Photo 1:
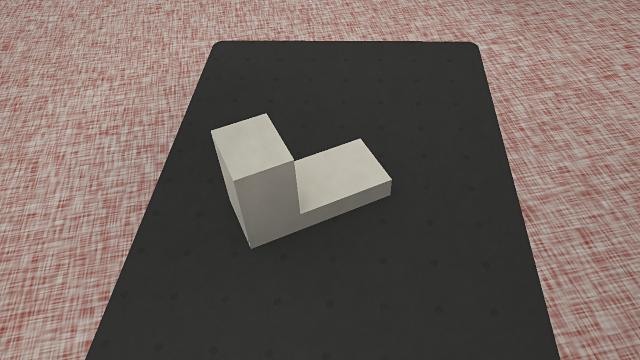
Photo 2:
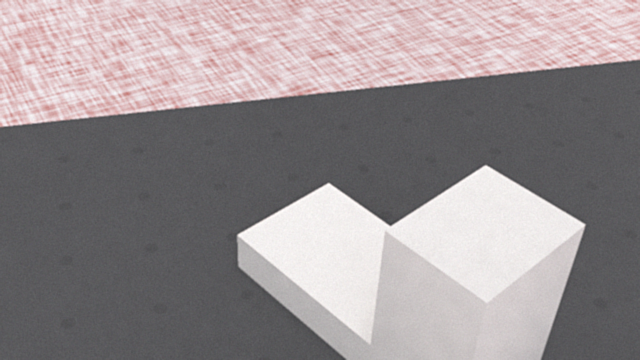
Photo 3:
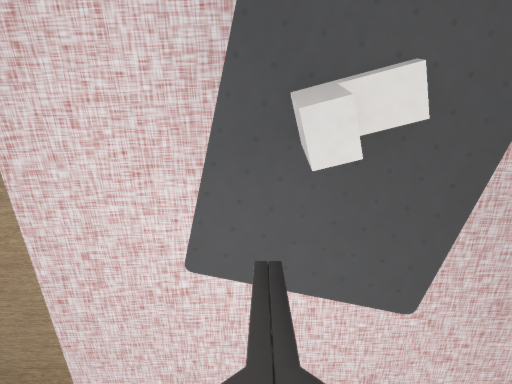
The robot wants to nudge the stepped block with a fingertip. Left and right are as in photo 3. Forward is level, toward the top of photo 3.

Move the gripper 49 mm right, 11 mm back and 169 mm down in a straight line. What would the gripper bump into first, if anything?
The stepped block
